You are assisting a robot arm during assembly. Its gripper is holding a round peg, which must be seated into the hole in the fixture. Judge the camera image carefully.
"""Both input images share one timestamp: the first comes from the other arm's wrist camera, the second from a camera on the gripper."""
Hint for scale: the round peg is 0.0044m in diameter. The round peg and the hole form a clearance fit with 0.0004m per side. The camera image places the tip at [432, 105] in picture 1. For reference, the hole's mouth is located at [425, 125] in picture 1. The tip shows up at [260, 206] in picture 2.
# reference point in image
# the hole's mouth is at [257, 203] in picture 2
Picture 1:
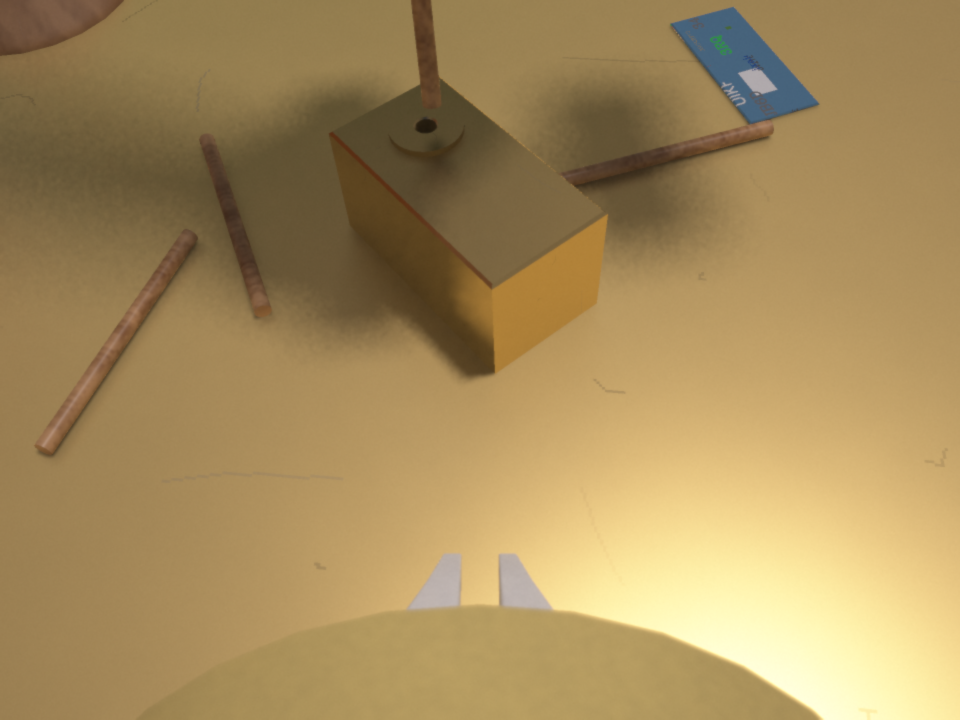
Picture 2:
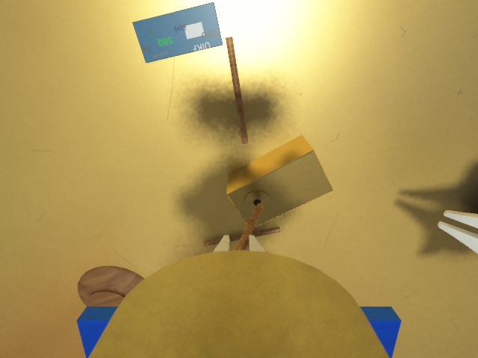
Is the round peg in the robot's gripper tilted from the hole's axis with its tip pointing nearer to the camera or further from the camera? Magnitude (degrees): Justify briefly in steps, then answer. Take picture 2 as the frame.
Tip at [260, 206]
30 mm back along its center line: [247, 234]
If it were straight, that would be at [264, 236]
The difference has a component of 2.3 px nearer to the camera
At about 1.5 px/mm, that's 2.3 / 1.5 = 1.5 mm
Its rear end leans asin(1.5 / 30) = 3° that way, so its tip points further from the camera
Answer: 3° further
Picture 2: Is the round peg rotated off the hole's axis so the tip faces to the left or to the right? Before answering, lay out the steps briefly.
Tip at [260, 206]
30 mm back along its center line: [247, 234]
If it were straight, that would be at [264, 236]
The difference has a component of 16.9 px to the left
At about 1.87 px/mm, that's 16.9 / 1.87 = 9.0 mm
Its rear end leans asin(9.0 / 30) = 17° that way, so its tip points to the right
Answer: right
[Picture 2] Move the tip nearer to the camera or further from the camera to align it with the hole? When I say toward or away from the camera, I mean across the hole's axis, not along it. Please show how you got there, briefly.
Picture 2: tip at [260, 206], hole at [257, 203]
Picture 1: tip at [432, 105], hole at [425, 125]
Let g be the gap along the axis, d the offset away from picture 2's camera, and s the offset to the right in picture 2
s ≈ 1.6 mm
In picture 2 it looks 2.1 mm out along the axis: 0.53 g + 0.85 d - 0.01 s = 2.1
In picture 1 it looks 4.3 mm out along the axis: 0.75 g - 0.12 d - 0.65 s = 4.3
Solving: g = 6.8 mm, d = -1.8 mm
Answer: further
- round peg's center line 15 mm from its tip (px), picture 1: [425, 39]
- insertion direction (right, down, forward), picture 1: [0.03, 0.55, 0.83]
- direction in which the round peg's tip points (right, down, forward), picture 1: [0.07, 0.78, 0.62]
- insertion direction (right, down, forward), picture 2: [0.00, -0.44, 0.90]
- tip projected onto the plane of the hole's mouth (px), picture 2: [259, 200]
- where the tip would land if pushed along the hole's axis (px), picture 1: [434, 127]
